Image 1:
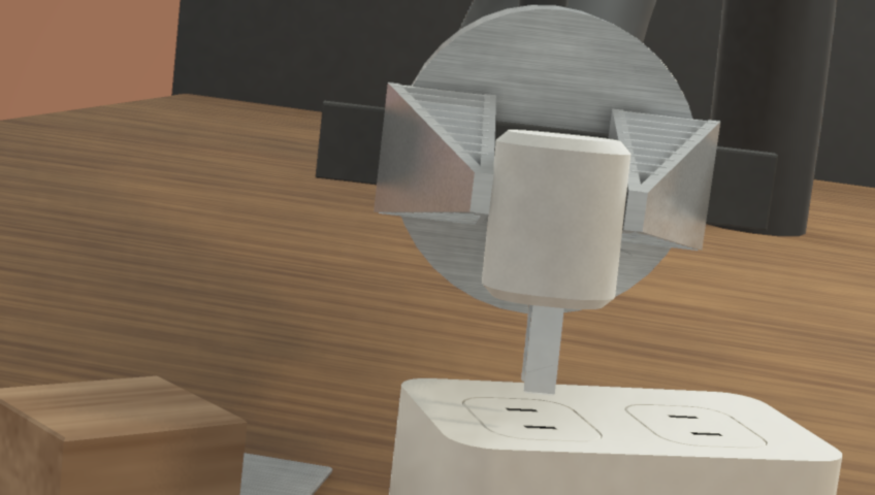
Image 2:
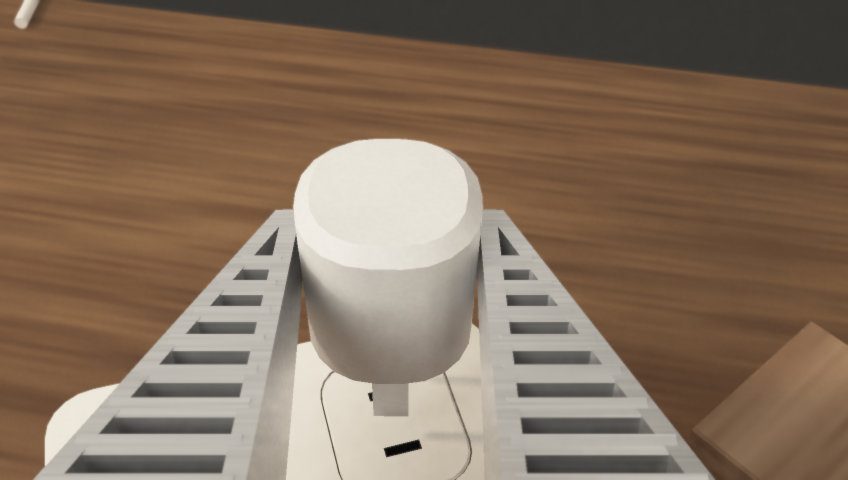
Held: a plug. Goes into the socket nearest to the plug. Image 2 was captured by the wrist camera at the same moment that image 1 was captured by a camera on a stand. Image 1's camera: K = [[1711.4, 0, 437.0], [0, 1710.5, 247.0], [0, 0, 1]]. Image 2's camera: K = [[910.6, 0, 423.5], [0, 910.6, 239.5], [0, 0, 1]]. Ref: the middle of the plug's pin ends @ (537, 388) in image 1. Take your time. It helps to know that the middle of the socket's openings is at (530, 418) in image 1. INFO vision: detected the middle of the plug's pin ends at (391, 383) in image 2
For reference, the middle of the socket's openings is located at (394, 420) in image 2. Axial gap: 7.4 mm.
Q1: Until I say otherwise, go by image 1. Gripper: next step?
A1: Tilt the plug's rear end 3° toward the viewer, pivoting on its tip. Twist it 16° anticlockwise, as seen from its rear end. Move the plug 0.5 mm to the left and 3.1 mm away from the viewer. Then slide it straight in.

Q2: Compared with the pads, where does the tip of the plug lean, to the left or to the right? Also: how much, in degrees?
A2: right, 1°
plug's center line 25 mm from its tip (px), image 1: (550, 268)
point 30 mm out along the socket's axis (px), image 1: (548, 278)
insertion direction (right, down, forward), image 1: [-0.11, 0.98, 0.17]
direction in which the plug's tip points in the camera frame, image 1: [-0.10, 0.99, 0.11]
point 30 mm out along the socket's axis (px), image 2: (390, 320)
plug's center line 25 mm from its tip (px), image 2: (390, 303)
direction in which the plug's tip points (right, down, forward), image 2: [-0.02, 0.65, 0.76]
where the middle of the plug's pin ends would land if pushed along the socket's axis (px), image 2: (392, 406)
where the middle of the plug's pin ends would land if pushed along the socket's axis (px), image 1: (533, 422)

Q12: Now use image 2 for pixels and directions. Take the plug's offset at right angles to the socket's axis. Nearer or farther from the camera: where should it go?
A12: nearer

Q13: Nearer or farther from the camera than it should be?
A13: farther
